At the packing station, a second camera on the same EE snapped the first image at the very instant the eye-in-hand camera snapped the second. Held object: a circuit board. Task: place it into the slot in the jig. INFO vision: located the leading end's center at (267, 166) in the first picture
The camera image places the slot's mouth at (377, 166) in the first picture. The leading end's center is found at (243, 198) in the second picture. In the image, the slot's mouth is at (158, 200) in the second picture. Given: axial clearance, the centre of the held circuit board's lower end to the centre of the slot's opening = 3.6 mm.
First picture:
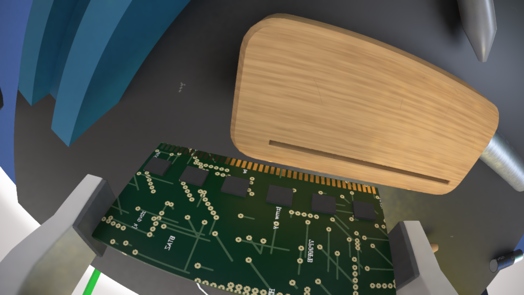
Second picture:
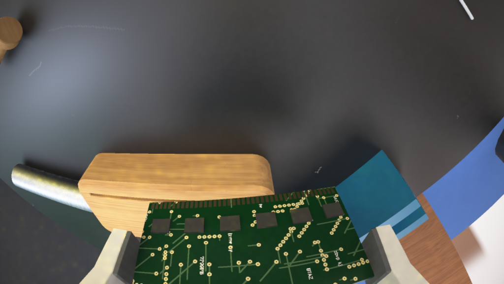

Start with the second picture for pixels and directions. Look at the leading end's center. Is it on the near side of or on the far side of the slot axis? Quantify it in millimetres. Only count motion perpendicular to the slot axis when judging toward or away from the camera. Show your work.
The second picture: leading end at (243, 198), slot at (158, 200)
The first picture: leading end at (267, 166), slot at (377, 166)
Let g be the gap along the axis, d the offset away from the second picture's camera, and s the offset to the right in the second picture
s ≈ 38.1 mm
In the second picture it looks -11.5 mm out along the axis: 0.81 g + 0.57 d - 0.12 s = -11.5
In the first picture it looks -13.4 mm out along the axis: 0.71 g - 0.38 d - 0.59 s = -13.4
Solving: g = 3.6 mm, d = -17.2 mm
Answer: Near side, 17.2 mm

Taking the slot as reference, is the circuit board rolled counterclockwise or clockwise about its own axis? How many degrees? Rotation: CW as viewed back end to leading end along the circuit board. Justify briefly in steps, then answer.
Across its leading end, its midline runs from (154, 203) to (330, 187)
Matched to the slot, that would run from (152, 200) to (329, 190)
So it's rolled about 3° counterclockwise
Answer: Counterclockwise, 3°
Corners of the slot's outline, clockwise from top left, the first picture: (273, 141), (448, 181), (445, 184), (272, 146)
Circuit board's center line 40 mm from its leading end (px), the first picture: (239, 273)
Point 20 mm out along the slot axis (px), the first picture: (391, 208)
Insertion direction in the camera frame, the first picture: [0.13, -0.60, 0.79]
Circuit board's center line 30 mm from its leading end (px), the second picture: (250, 262)
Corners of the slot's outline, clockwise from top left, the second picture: (91, 193), (242, 201), (242, 204), (93, 196)
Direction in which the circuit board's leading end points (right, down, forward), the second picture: [-0.11, -0.58, 0.81]
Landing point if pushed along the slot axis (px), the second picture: (242, 192)
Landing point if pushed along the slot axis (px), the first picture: (268, 160)
